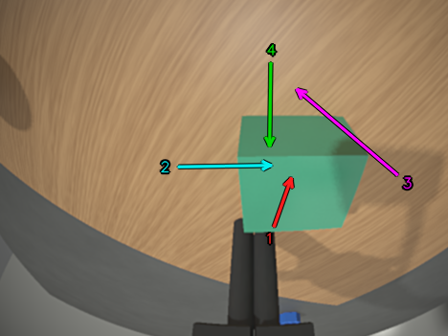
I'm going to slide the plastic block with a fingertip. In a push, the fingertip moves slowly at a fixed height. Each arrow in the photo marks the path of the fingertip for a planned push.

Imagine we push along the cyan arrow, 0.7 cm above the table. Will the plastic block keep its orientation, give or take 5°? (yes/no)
yes
